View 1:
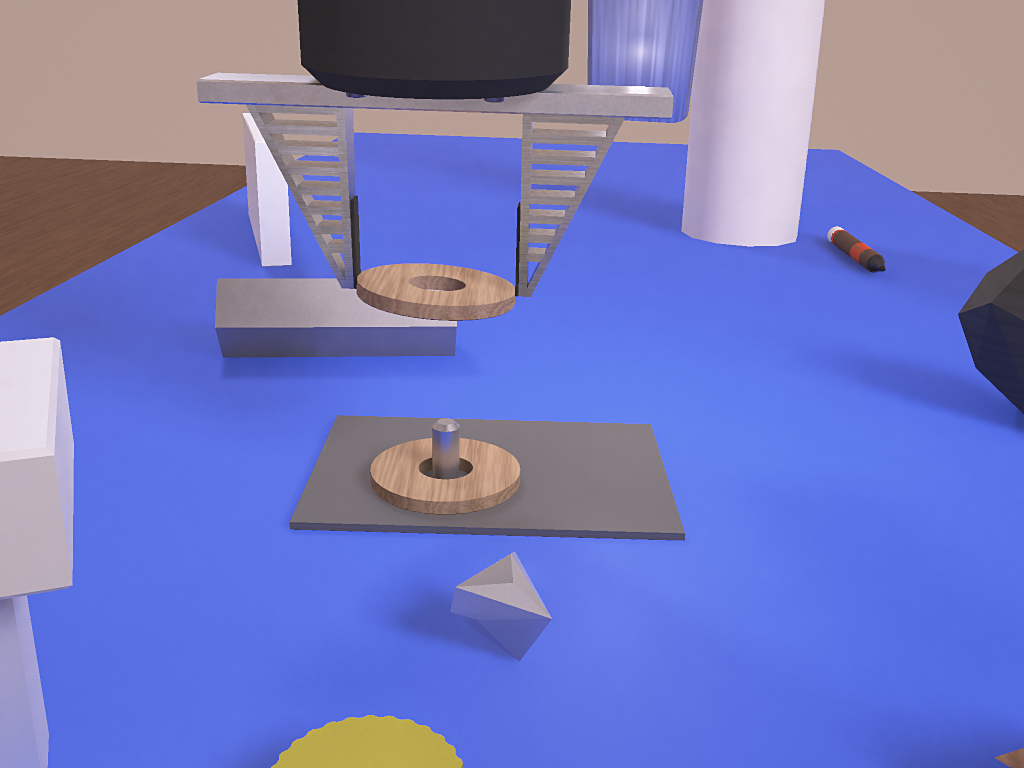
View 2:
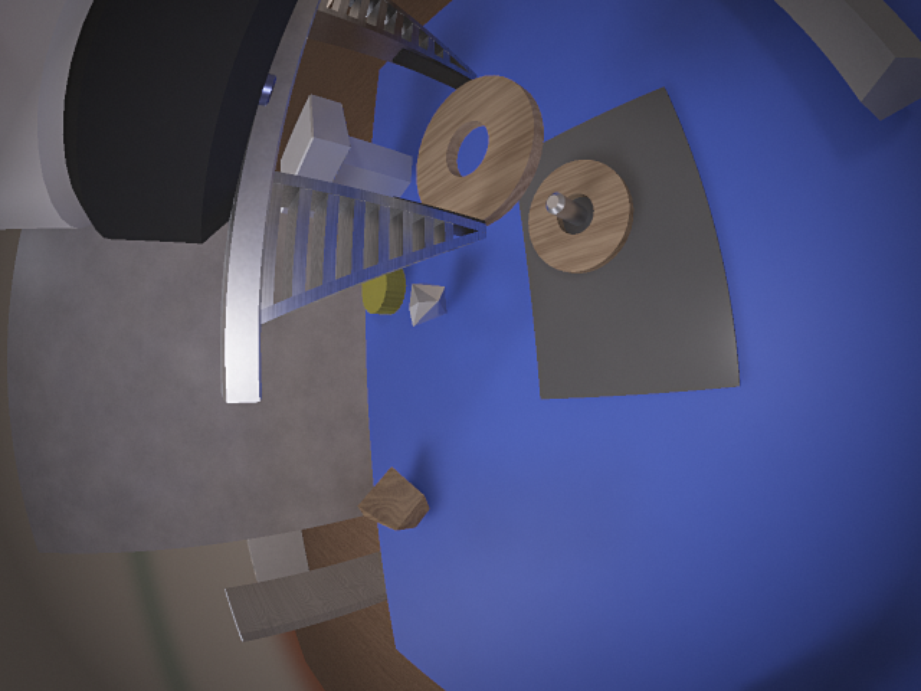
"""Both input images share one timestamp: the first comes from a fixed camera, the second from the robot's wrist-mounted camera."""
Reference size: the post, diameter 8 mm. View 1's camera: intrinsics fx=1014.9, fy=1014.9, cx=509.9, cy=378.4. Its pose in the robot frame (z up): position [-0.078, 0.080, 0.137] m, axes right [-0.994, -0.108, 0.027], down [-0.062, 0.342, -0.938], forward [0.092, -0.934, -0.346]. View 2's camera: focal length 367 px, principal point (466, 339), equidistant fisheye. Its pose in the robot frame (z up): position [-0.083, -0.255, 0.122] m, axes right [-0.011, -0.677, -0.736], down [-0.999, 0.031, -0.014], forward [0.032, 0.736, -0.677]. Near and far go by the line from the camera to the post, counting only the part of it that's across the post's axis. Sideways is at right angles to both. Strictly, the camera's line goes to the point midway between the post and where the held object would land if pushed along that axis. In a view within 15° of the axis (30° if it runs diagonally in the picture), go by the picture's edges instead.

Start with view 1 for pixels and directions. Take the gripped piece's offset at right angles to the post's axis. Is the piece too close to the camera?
No.

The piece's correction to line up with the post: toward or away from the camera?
Toward

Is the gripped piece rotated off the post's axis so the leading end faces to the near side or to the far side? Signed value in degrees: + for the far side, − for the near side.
0

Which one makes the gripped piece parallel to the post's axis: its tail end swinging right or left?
left

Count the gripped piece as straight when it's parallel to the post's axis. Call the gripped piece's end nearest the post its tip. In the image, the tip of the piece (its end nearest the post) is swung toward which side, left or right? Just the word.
left

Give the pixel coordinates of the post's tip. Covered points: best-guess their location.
(445, 421)

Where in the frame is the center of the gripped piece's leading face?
(436, 297)

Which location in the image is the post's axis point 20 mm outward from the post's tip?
(446, 356)

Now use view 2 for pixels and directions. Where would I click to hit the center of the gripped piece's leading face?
(477, 152)

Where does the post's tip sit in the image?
(552, 201)

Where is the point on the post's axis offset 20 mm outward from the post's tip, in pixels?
(515, 183)

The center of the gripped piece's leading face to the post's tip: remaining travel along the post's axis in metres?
0.0371 m

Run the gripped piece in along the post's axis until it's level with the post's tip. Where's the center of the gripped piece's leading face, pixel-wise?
(554, 192)

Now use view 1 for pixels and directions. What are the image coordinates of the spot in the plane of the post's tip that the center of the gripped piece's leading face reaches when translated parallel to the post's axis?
(435, 419)
